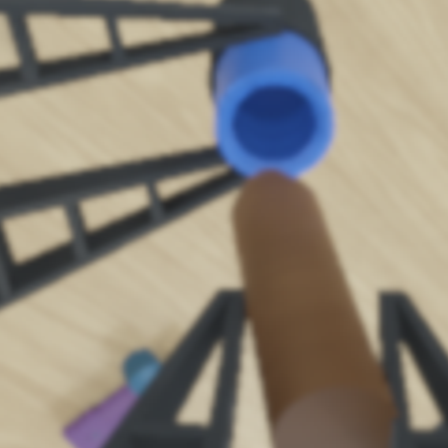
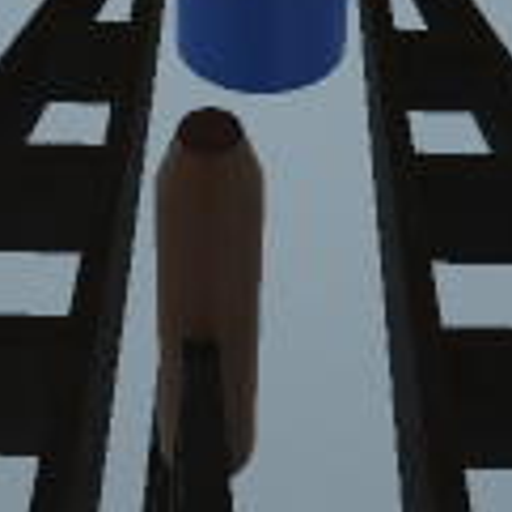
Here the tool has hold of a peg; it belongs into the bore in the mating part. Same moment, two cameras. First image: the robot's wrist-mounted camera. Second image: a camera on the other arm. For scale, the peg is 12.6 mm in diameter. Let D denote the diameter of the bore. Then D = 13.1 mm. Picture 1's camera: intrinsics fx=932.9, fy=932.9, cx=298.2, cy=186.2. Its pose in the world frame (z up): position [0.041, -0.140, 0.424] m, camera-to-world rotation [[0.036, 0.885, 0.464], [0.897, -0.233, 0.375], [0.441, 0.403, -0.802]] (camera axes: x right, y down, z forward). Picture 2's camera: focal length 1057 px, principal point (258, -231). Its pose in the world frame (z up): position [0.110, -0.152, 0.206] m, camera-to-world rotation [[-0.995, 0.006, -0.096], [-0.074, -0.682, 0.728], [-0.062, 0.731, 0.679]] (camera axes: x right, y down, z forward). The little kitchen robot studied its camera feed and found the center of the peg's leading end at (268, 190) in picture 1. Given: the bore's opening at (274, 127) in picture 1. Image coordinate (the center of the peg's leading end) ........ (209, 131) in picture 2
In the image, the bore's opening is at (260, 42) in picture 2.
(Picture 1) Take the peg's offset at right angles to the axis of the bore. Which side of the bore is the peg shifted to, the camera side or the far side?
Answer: The far side, 5.6 mm.
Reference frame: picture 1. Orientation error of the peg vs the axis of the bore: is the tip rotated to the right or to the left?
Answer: Left
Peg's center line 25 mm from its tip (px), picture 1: (294, 283)
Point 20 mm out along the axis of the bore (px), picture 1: (280, 186)
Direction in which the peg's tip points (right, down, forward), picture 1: [-0.15, -0.44, 0.88]
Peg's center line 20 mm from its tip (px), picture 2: (209, 259)
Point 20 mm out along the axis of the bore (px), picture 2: (257, 190)
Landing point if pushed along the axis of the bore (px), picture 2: (210, 53)
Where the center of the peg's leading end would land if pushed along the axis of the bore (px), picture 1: (266, 161)
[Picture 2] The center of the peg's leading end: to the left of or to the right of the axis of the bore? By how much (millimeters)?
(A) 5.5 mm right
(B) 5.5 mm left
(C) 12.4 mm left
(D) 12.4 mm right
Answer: B
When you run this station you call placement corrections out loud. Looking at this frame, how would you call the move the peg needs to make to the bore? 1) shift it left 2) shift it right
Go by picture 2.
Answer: 2
